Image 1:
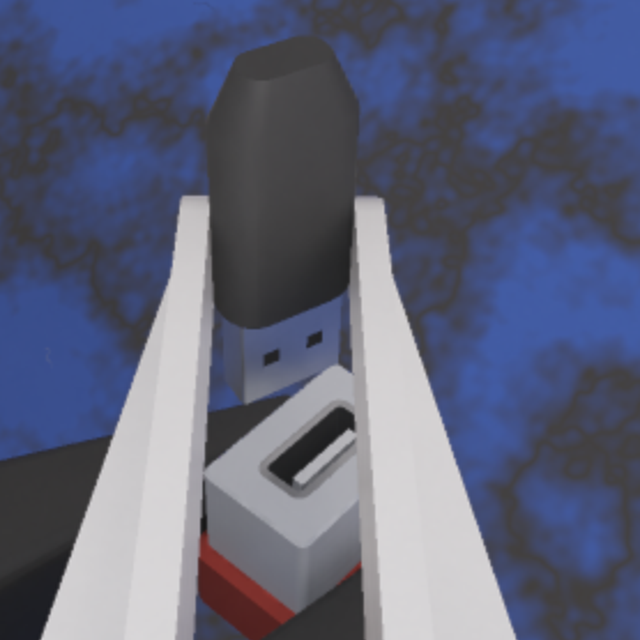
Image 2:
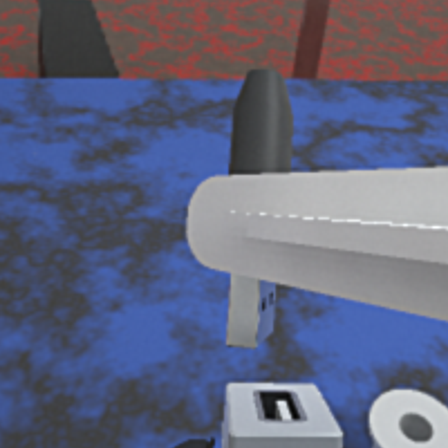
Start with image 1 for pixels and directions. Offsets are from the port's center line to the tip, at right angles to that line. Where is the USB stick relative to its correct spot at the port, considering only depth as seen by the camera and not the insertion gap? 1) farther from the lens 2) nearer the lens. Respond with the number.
1
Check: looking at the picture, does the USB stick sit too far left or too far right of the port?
Too far left
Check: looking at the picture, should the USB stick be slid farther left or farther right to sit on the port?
Farther right
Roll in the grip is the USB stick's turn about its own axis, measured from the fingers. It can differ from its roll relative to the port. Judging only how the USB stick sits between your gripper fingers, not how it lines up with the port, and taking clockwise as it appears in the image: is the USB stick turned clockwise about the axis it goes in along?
No
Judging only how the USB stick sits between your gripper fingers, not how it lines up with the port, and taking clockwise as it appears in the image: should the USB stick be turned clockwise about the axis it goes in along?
Yes
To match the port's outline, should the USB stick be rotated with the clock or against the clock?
against
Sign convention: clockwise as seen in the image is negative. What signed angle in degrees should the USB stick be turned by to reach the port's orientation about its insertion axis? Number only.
17
